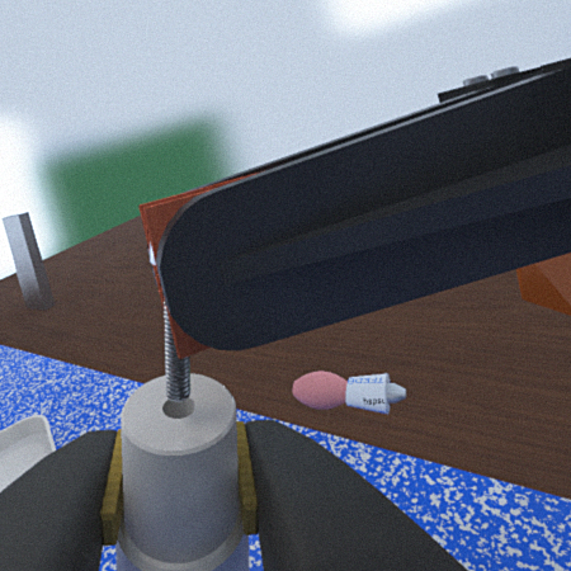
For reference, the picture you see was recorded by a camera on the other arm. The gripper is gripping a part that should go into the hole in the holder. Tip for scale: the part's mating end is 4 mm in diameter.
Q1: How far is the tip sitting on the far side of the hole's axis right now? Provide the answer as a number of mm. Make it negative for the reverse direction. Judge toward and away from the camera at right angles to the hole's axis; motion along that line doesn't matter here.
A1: -2
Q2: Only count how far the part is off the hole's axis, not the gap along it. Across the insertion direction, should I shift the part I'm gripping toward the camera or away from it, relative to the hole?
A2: I should shift it away from the camera.
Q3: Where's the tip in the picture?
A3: [178, 394]
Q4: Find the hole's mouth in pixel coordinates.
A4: [179, 406]
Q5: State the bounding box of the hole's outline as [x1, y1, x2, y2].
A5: [162, 395, 195, 418]
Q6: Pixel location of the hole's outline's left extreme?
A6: [162, 408]
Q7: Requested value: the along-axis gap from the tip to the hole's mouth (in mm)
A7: 3
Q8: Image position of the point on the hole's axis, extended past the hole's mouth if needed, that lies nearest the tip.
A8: [178, 386]
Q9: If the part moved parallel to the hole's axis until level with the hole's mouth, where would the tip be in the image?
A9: [179, 415]
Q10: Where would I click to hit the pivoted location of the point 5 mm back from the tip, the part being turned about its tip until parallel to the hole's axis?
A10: [177, 363]
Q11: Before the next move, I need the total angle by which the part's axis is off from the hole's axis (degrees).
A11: 0
